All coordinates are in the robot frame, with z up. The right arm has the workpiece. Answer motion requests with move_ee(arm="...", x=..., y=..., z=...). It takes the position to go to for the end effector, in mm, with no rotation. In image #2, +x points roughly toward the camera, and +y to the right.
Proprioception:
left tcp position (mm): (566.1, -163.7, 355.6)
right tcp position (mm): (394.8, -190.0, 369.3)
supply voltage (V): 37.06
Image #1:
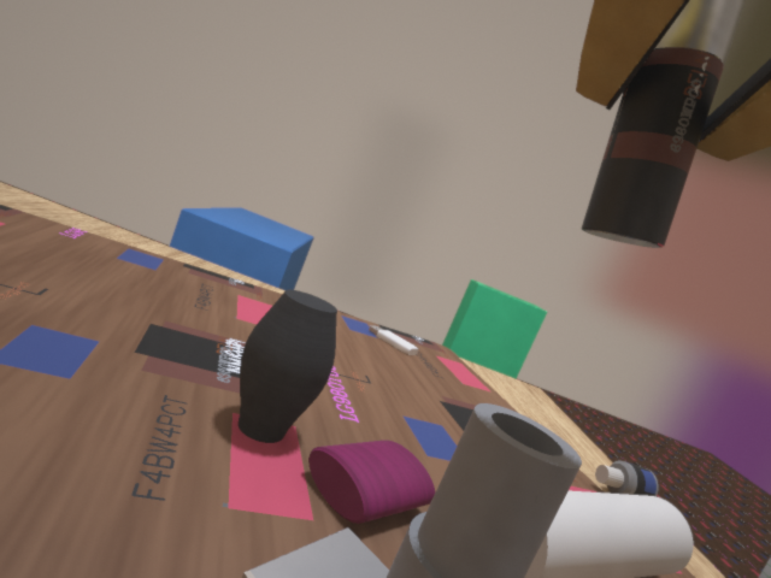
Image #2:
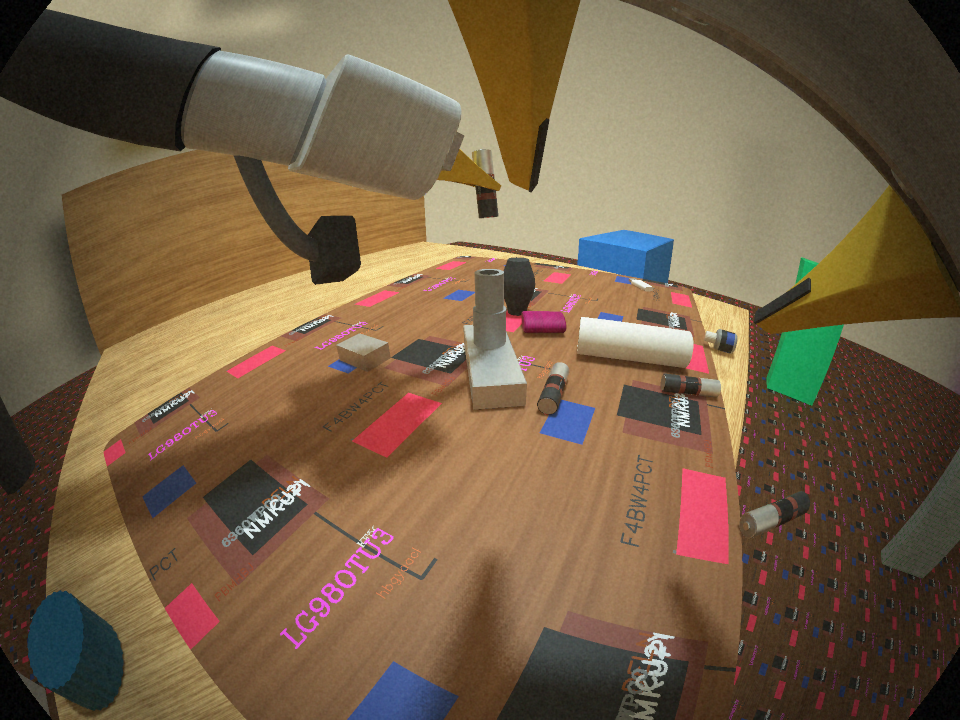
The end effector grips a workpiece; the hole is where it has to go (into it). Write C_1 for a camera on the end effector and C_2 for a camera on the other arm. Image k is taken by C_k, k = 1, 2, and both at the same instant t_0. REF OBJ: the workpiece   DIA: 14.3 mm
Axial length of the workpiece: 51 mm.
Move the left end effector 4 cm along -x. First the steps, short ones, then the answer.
Now at (566.1, -163.7, 355.6)
Move by (-40.0, 0.0, 0.0)
x: 566.1 - 40.0 = 526.1
y: -163.7 + 0.0 = -163.7
z: 355.6 + 0.0 = 355.6
=> move_ee(arm="left", x=526.1, y=-163.7, z=355.6)
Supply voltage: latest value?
37.06 V
